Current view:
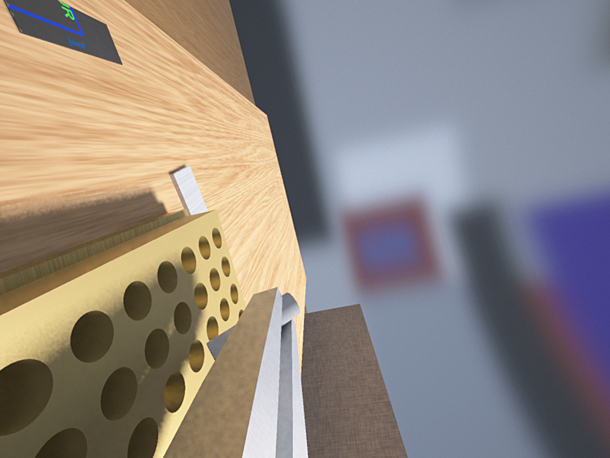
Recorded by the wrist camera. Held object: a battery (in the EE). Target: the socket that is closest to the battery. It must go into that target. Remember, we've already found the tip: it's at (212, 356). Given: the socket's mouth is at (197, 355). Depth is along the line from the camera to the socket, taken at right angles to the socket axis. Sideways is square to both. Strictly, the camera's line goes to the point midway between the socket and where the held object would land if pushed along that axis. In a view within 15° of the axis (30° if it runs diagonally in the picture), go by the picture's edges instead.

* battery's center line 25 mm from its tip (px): (256, 327)
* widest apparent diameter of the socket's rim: 33 px
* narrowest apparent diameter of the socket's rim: 16 px
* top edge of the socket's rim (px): (196, 339)
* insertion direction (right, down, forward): [-0.98, 0.20, 0.09]
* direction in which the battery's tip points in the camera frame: [-0.79, 0.41, -0.44]
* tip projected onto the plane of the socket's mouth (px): (193, 359)
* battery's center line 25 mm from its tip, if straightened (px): (260, 347)

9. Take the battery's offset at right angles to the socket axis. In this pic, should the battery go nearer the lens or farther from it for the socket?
Farther

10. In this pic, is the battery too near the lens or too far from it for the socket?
Too near

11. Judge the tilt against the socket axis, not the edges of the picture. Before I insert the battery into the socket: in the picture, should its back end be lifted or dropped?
Dropped

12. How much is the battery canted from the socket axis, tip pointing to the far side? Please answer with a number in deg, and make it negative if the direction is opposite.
-25

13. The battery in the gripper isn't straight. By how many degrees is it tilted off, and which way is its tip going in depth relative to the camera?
25°, tip toward the camera
